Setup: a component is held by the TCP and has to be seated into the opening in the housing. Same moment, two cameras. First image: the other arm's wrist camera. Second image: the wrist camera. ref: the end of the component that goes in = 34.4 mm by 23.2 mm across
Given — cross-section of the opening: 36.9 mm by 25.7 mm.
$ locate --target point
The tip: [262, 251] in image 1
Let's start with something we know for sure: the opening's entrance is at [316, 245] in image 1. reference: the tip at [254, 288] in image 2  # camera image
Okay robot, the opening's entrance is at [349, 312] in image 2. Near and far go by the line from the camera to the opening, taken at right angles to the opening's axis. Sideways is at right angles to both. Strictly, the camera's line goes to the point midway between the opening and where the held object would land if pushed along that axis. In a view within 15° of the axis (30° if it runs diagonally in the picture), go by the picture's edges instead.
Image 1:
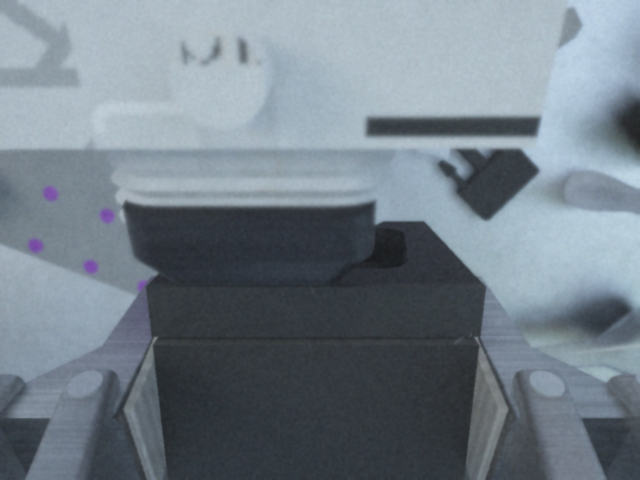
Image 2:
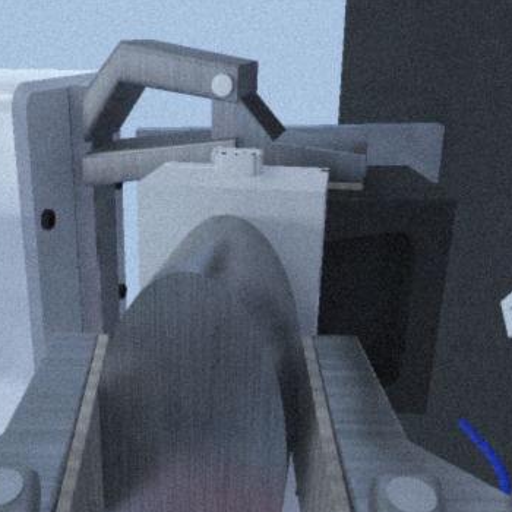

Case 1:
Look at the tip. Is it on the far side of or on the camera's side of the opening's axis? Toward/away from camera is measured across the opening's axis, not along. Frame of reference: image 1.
Camera's side

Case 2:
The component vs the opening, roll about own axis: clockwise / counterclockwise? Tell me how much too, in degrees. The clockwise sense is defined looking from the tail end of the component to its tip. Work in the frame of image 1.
0°

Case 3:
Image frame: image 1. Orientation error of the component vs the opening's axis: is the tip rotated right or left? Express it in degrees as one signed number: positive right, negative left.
1

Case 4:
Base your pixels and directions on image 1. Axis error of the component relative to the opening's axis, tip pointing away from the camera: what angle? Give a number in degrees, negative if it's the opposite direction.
11

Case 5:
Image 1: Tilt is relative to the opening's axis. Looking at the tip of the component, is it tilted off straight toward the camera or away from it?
Away
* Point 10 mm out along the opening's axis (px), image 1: [316, 193]
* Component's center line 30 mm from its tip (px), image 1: [246, 16]
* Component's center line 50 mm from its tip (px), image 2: [207, 412]
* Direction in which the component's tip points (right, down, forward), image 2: [0.23, -0.34, 0.91]
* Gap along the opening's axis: 6 mm
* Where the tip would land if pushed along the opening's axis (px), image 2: [252, 278]
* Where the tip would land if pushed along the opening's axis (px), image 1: [263, 287]

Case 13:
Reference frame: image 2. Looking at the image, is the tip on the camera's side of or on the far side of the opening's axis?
Camera's side

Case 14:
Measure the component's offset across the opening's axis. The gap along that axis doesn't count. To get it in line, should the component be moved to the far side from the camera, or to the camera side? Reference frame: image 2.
To the far side from the camera, 15 mm.
